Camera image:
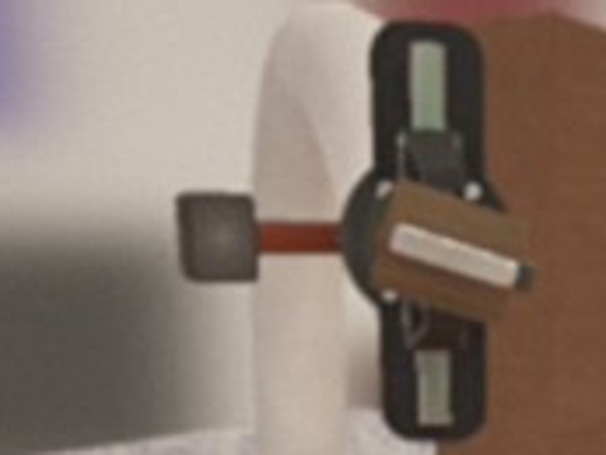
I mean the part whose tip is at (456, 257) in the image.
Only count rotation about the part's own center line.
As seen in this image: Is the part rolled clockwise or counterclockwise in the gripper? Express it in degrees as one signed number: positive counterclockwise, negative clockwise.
-17.1

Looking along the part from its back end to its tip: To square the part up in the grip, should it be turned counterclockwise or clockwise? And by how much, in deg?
clockwise, 17.1 deg

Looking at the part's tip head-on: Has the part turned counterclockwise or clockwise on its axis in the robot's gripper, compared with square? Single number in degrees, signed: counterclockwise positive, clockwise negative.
-17.1

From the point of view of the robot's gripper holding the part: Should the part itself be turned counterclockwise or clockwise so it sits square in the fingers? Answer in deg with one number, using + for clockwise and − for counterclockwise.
17.1
